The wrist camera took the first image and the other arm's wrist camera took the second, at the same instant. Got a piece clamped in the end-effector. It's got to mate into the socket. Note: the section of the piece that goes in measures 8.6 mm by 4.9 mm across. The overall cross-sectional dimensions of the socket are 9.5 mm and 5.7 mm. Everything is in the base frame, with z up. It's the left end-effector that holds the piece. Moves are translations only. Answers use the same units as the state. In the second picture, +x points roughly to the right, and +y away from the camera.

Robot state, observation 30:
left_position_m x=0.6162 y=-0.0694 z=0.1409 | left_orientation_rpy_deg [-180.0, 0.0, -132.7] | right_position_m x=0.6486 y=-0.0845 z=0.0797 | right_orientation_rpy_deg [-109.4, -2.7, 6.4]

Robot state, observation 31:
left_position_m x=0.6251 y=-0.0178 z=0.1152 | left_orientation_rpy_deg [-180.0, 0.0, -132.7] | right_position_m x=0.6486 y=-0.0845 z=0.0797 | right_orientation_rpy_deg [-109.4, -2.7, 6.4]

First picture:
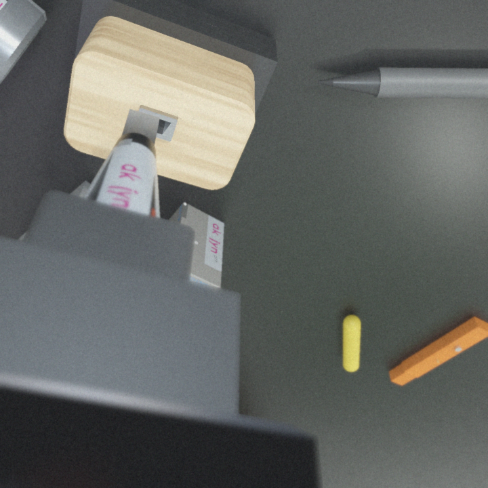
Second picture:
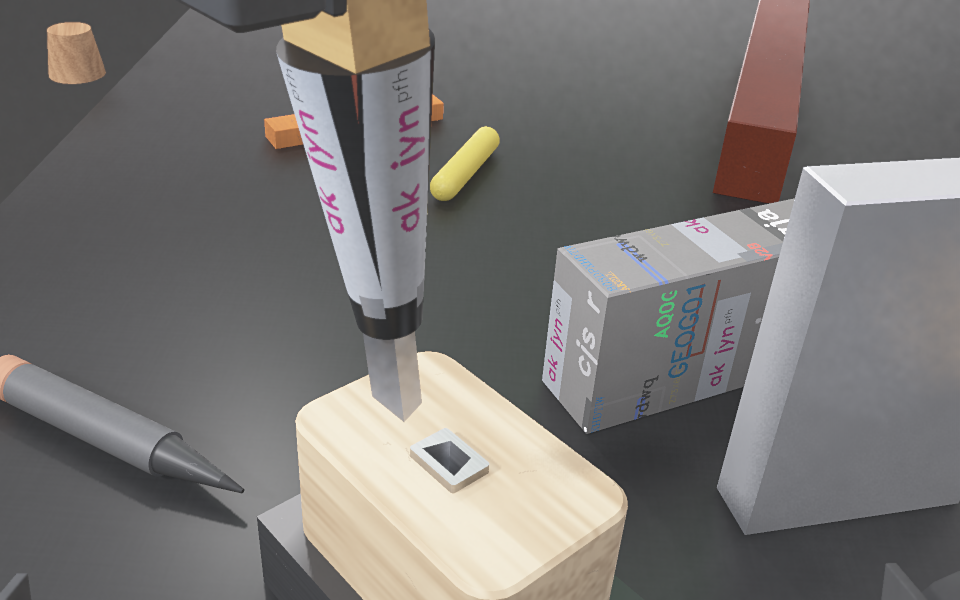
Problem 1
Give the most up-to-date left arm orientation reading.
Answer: [-180.0, 0.0, -132.7]
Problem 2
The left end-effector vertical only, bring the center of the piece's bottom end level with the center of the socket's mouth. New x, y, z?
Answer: x=0.6251 y=-0.0178 z=0.0917
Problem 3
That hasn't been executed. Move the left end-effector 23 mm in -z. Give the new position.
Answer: x=0.6251 y=-0.0178 z=0.0922
